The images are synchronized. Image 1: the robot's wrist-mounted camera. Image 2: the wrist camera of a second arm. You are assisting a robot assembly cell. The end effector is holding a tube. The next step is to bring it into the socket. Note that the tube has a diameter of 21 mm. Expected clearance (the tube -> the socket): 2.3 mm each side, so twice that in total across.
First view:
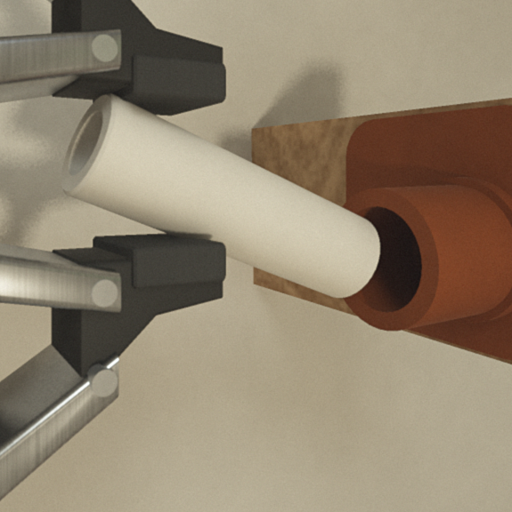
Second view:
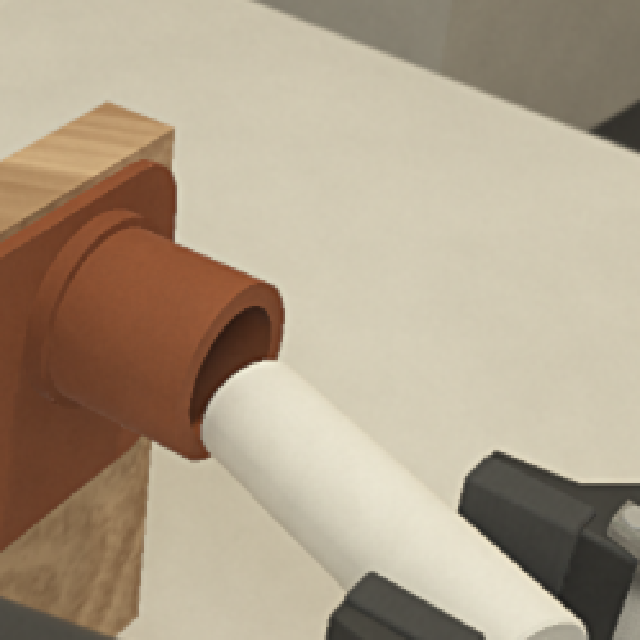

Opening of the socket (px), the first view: [378, 258]
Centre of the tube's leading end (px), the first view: [344, 256]
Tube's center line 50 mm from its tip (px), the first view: [179, 183]
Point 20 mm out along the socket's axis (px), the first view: [313, 266]
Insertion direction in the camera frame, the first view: [0.89, -0.03, 0.46]
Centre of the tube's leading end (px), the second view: [252, 411]
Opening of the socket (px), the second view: [231, 372]
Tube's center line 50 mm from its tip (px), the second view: [434, 584]
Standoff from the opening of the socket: 5.2 mm
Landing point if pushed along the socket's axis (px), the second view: [227, 400]
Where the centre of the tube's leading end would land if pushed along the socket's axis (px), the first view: [360, 254]
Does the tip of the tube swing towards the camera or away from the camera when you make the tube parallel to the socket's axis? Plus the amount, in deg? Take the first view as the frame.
Towards, 6.9 degrees
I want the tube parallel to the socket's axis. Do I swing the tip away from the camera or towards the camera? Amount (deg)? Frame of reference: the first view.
Towards, 6.9 degrees
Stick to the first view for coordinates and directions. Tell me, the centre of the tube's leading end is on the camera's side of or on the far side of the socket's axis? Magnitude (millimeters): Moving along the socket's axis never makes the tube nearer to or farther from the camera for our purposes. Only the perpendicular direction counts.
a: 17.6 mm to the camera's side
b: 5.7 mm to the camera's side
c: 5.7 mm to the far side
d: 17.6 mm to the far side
c
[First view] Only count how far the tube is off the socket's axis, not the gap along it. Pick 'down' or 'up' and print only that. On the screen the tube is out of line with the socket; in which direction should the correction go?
down
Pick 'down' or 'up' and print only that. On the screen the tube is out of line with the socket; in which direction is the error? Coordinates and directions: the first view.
up
